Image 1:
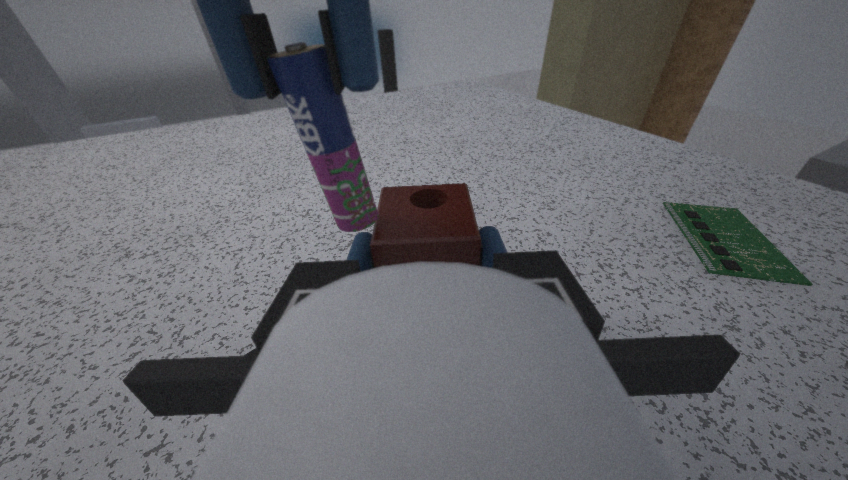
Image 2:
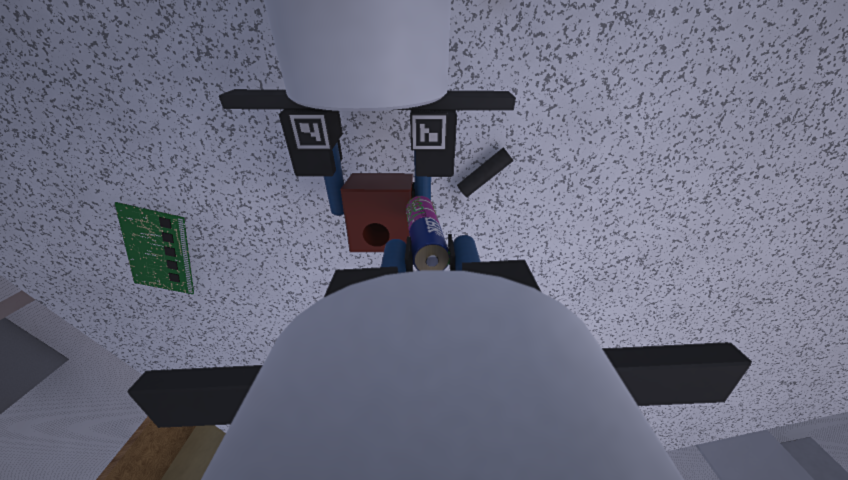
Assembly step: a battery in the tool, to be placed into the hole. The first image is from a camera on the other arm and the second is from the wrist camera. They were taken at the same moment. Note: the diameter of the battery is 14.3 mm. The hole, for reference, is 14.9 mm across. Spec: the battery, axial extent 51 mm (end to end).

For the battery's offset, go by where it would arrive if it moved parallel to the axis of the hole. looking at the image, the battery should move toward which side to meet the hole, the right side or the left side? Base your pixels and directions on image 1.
the right side

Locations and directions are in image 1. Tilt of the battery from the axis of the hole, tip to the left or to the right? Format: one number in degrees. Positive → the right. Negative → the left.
6

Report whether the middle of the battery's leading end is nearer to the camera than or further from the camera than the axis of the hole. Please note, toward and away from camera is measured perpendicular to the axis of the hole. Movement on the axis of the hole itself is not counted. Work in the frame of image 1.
Nearer

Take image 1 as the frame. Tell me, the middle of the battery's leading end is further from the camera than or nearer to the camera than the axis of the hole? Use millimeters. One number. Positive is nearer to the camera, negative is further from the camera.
13.8
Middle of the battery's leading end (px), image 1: x=358, y=219
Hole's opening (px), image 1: x=428, y=198
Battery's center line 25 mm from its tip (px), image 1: x=333, y=150
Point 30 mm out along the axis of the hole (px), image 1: x=424, y=118
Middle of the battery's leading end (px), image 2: x=419, y=208
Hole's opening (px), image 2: x=376, y=235
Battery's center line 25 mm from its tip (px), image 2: x=424, y=230
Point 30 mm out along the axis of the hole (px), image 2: x=367, y=265
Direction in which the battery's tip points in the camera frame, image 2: [-0.11, -0.47, 0.87]
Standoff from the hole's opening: 2.9 mm
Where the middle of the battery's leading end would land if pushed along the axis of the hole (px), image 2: x=420, y=206
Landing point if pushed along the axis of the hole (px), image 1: x=359, y=226
